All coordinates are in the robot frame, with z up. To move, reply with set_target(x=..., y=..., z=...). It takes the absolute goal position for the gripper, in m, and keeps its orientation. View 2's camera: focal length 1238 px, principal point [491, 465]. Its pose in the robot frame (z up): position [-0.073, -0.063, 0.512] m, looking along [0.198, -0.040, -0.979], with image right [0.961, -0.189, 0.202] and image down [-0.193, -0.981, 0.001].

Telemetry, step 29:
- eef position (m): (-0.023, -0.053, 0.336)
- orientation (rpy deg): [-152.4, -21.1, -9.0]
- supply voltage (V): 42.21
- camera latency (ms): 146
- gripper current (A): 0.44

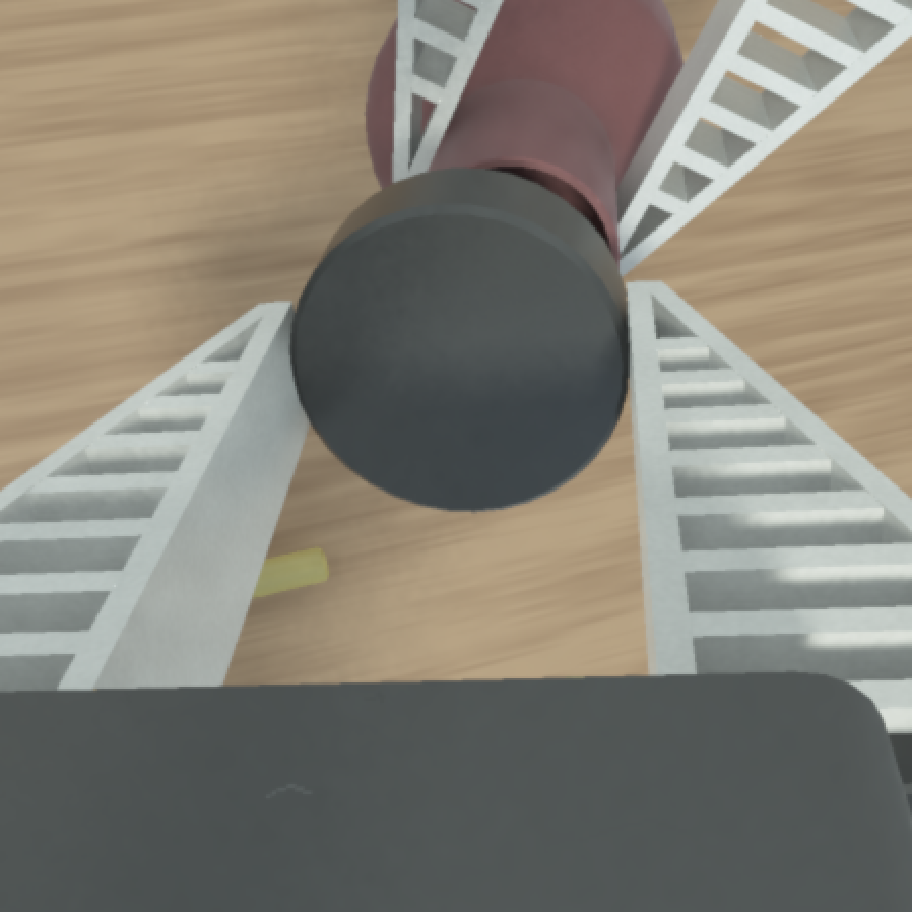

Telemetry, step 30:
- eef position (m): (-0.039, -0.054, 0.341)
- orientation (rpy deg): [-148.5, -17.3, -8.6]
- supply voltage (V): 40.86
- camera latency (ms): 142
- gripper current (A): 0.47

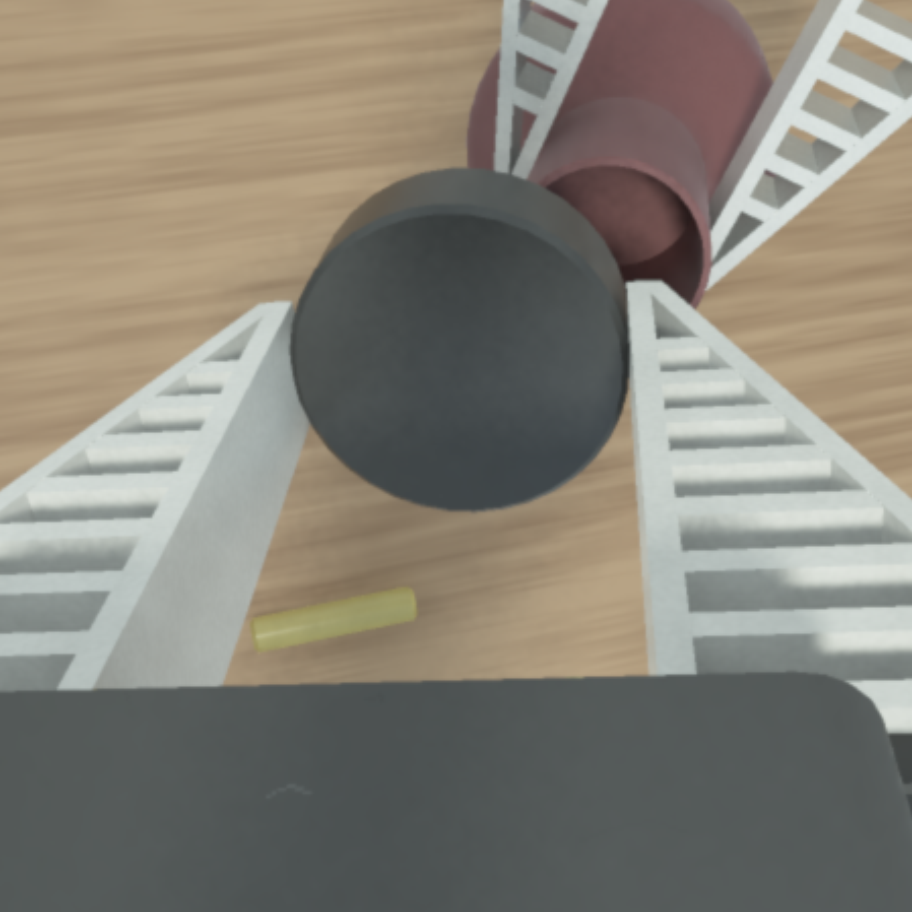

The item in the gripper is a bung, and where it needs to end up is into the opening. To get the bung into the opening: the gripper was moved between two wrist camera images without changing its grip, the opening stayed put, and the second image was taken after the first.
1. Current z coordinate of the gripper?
0.341 m

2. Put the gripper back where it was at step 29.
set_target(x=-0.023, y=-0.053, z=0.336)
